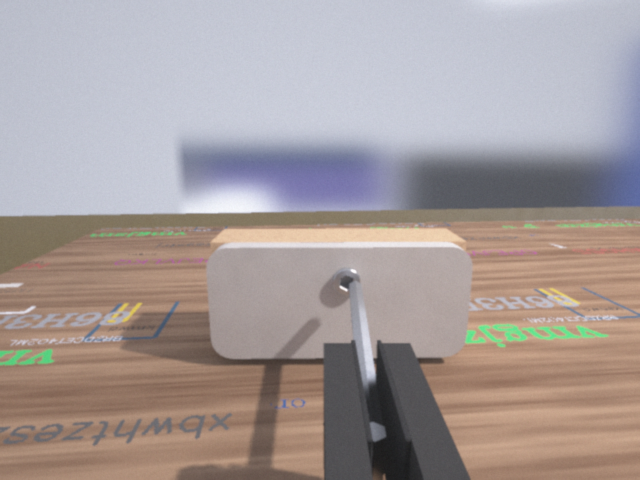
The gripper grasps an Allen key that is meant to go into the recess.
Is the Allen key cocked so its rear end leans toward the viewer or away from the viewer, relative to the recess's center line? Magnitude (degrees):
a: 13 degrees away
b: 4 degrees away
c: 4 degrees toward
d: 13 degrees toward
b

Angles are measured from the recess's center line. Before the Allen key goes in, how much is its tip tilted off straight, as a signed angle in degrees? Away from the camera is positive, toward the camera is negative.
-4°

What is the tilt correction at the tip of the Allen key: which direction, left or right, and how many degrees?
Left, 4°

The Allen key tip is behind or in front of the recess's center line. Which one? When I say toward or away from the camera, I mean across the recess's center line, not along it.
behind

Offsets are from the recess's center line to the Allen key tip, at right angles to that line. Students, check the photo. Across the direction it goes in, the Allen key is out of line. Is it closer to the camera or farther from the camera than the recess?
Farther
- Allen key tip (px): [355, 286]
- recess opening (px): [346, 282]
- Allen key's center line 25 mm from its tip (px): [358, 317]
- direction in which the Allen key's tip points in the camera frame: [0.03, -0.30, 0.95]
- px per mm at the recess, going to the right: 2.5
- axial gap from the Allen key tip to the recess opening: 3.6 mm
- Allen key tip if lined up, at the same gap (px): [347, 285]
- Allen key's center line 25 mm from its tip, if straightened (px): [362, 312]
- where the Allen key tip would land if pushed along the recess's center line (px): [354, 283]
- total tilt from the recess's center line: 5 degrees
